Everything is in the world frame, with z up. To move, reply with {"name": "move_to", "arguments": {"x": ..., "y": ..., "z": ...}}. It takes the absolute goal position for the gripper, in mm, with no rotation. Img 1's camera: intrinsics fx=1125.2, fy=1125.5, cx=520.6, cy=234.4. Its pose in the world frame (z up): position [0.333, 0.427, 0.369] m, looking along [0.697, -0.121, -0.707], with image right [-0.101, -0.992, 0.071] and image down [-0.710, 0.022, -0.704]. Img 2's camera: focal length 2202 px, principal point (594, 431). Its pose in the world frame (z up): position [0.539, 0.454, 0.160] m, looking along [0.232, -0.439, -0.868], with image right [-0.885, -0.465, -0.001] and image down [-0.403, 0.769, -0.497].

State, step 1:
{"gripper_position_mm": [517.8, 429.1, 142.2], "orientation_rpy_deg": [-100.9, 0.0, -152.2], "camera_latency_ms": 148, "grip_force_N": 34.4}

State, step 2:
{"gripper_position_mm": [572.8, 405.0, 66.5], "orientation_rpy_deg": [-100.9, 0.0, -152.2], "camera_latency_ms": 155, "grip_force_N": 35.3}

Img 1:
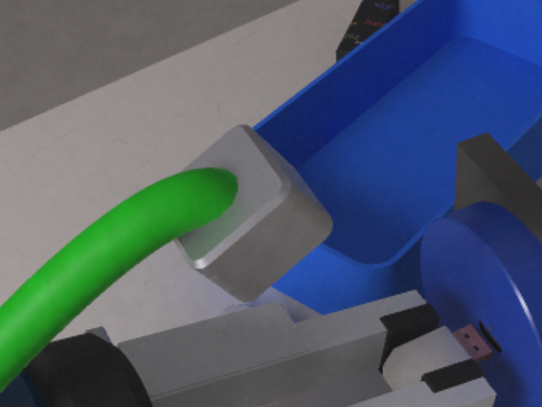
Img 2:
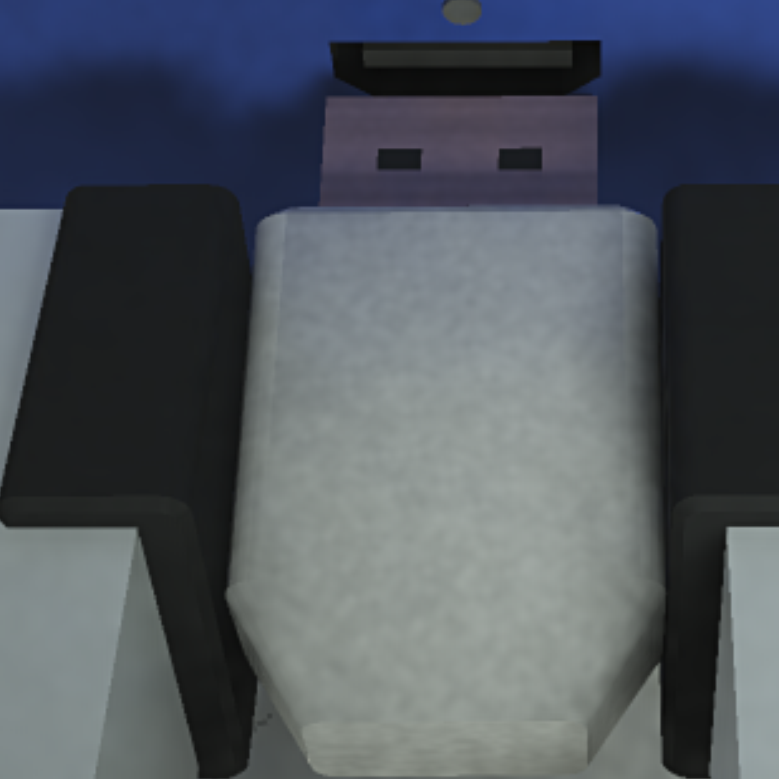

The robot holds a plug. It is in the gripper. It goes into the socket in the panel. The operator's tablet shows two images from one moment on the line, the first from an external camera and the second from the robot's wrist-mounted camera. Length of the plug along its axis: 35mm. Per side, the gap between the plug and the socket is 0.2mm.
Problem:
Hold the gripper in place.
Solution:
{"name": "move_to", "arguments": {"x": 572.8, "y": 405.0, "z": 66.5}}
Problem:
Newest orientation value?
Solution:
[-100.9, 0.0, -152.2]
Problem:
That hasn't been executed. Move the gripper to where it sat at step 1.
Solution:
{"name": "move_to", "arguments": {"x": 517.8, "y": 429.1, "z": 142.2}}
